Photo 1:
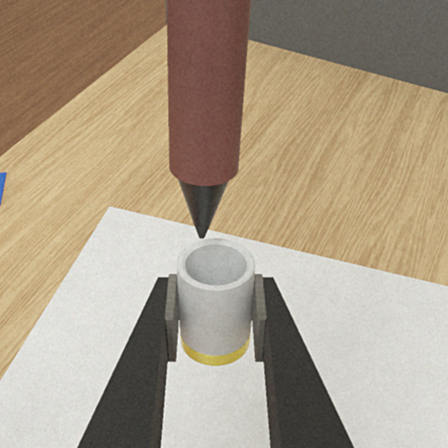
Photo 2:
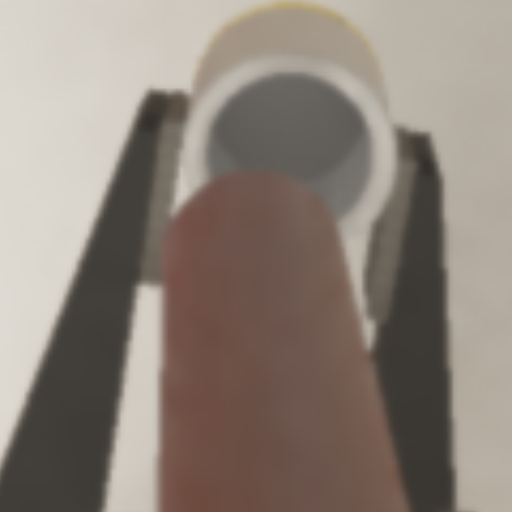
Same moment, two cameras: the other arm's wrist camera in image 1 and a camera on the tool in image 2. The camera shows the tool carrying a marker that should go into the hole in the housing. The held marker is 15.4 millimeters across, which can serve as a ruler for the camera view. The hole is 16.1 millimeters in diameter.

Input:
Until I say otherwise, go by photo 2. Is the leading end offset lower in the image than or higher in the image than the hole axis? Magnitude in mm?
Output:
lower, 2 mm
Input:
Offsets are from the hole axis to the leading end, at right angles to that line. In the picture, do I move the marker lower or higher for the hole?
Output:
Move it higher in the picture.
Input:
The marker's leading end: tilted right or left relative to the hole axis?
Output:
left
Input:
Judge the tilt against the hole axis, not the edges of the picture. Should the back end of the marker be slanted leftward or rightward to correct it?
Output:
It should be slanted leftward.
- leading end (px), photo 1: (201, 237)
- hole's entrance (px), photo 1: (215, 261)
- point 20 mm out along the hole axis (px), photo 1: (216, 198)
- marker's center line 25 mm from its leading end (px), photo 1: (204, 145)
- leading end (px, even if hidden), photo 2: (247, 205)
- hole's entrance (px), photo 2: (289, 157)
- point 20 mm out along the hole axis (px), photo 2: (290, 206)
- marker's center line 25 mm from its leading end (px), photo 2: (254, 274)
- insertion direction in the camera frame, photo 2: [-0.01, -0.29, 0.96]
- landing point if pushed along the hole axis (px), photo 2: (248, 179)
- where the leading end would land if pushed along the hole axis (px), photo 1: (202, 269)
